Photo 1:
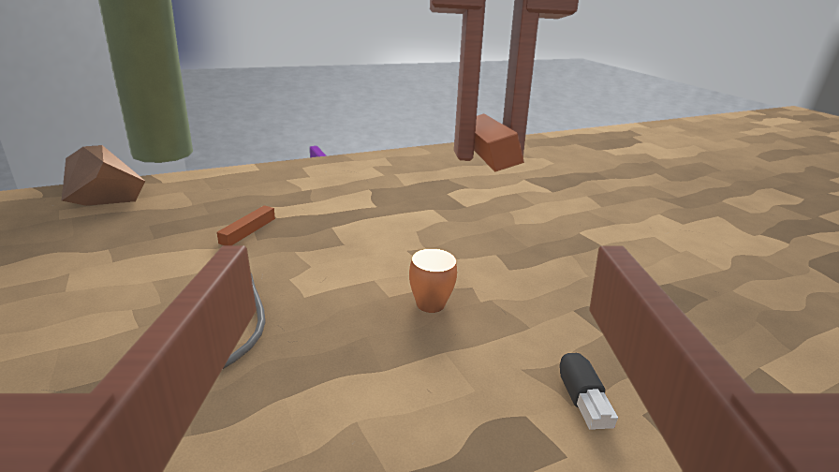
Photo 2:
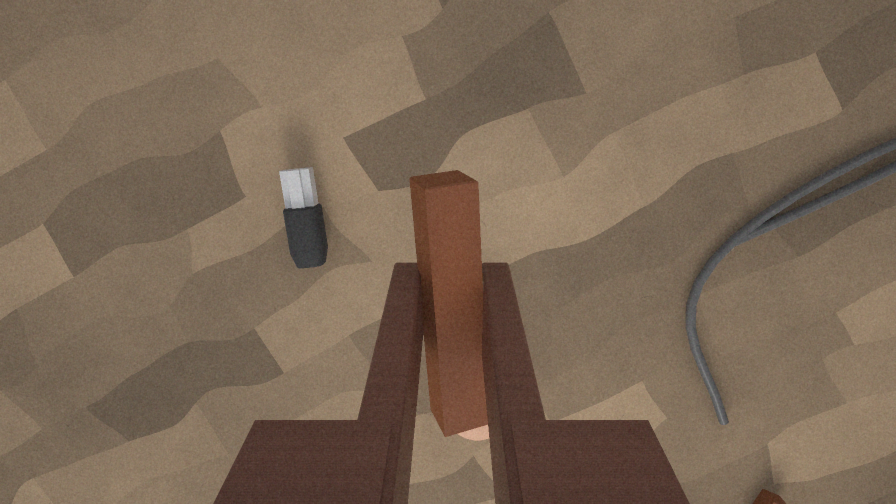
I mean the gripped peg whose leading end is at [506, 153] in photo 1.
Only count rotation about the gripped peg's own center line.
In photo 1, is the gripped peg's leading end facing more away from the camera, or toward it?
toward
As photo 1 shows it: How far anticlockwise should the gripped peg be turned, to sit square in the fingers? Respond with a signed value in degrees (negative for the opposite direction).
-20
